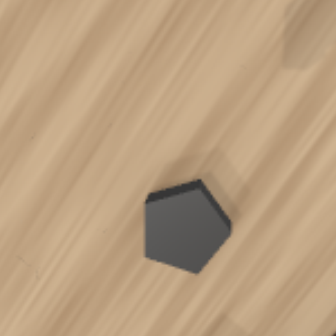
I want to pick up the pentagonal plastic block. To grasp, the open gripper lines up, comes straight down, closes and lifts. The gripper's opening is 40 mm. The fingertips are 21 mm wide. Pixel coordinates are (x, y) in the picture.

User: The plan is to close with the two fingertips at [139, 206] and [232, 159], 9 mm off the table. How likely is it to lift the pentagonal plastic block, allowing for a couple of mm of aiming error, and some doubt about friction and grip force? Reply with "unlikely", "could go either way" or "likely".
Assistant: unlikely
